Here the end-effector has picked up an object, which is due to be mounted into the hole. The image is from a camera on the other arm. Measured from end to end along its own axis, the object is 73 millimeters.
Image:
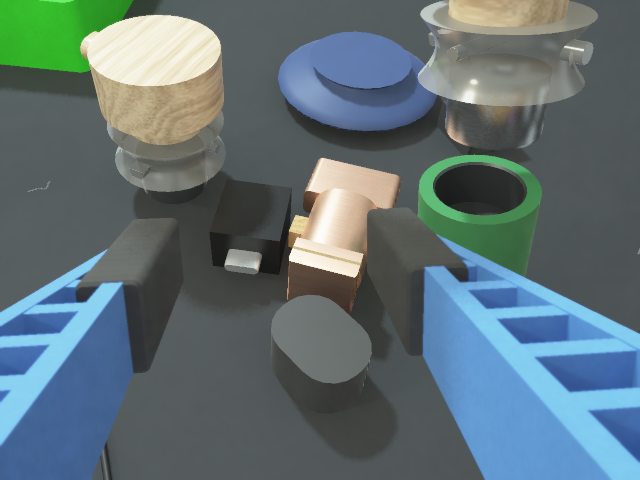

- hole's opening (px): (479, 187)
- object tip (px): (492, 131)
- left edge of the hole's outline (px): (435, 182)
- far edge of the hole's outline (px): (482, 163)
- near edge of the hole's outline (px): (475, 213)
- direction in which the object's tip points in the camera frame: [0.05, 0.84, 0.54]
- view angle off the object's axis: 67 degrees
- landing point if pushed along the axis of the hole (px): (485, 189)
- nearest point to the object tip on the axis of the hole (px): (486, 129)
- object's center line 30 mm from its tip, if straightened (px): (503, 43)
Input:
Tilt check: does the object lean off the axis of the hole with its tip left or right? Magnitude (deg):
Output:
right, 1 degree
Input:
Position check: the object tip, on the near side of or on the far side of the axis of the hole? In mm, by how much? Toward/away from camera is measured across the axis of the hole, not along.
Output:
near side, 1.2 mm
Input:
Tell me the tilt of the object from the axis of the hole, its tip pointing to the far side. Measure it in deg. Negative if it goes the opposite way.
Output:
-7
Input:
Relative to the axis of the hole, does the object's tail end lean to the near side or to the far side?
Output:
far side
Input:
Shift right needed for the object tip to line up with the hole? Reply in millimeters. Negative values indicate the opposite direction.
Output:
-2.1
